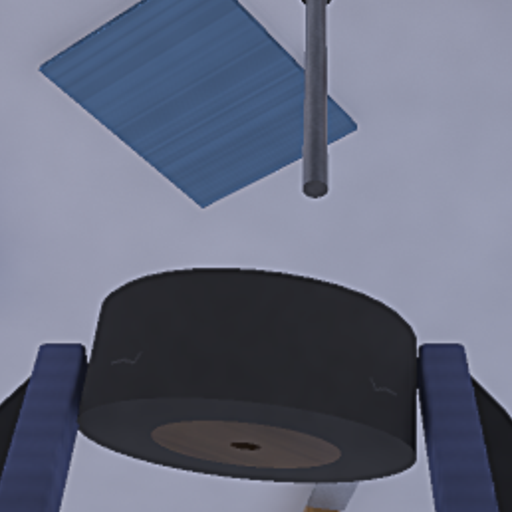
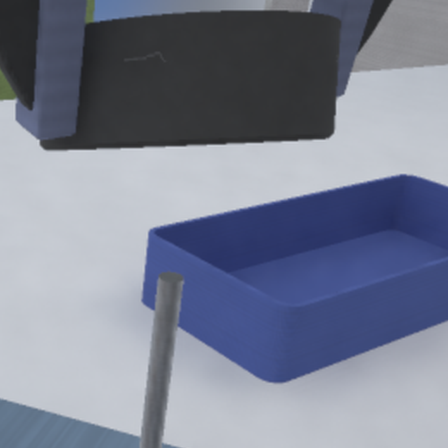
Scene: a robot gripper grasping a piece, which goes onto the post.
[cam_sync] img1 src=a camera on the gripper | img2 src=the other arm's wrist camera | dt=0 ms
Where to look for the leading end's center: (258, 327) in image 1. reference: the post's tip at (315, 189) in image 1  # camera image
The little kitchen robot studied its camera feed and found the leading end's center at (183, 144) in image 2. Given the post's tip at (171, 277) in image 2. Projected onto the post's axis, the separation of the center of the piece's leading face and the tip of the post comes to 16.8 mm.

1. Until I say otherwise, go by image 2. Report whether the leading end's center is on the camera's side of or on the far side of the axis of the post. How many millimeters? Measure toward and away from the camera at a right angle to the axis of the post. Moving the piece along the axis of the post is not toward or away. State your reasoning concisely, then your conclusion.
Image 2: leading end at (183, 144), post at (171, 277)
Image 1: leading end at (258, 327), post at (315, 189)
Let g be the gap along the axis, d the offset away from image 2's camera, and s the offset to the right in image 2
s ≈ -0.5 mm
In image 2 it looks 20.7 mm out along the axis: 0.91 g + 0.41 d = 20.7
In image 1 it looks -8.1 mm across the axis (right is positive): -0.64 d - 0.77 s = -8.1
Solving: g = 16.8 mm, d = 13.3 mm
Answer: far side, 13.3 mm
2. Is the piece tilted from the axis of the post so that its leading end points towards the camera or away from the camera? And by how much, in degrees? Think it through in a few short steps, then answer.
If it were straight, the piece would be seen about 75° from end-on
It's seen about 89° from end-on
Its tail end leans 89 - 75 = 14° away from the camera, so its leading end points towards the camera
Answer: towards, 14°
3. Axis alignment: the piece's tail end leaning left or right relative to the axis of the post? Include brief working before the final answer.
Leading end at (183, 144)
10 mm back along its center line: (183, 76)
If it were straight, that would be at (191, 77)
The difference has a component of 8.0 px left
At about 6.6 px/mm, that's 8.0 / 6.6 = 1.2 mm
Its tail end leans asin(1.2 / 10) = 7° that way, so its leading end points right
Answer: left
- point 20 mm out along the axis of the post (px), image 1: (314, 302)
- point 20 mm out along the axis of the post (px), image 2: (186, 146)
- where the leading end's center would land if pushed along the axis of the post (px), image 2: (171, 244)
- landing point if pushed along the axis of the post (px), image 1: (264, 234)
